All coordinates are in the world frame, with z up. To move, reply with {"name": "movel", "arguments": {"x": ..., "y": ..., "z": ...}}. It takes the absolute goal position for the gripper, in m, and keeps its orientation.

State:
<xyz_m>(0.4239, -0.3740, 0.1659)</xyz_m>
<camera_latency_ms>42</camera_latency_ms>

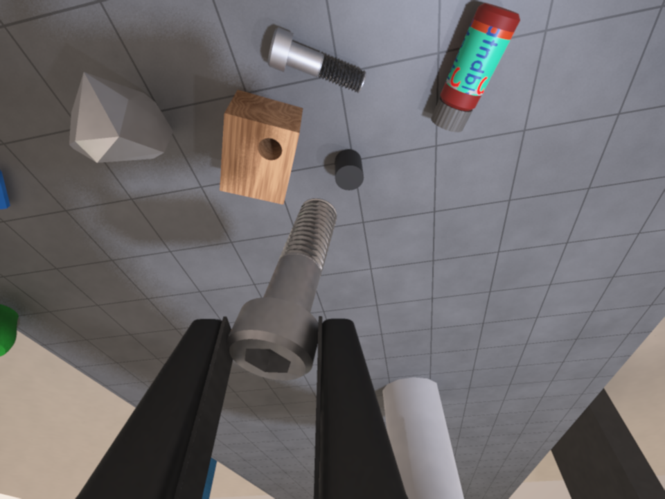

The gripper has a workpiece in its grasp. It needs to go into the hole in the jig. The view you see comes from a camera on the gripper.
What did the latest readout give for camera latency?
42 ms
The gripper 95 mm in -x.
{"name": "movel", "arguments": {"x": 0.3289, "y": -0.3740, "z": 0.1659}}
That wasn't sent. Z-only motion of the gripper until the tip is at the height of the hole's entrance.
{"name": "movel", "arguments": {"x": 0.4239, "y": -0.3740, "z": 0.0774}}
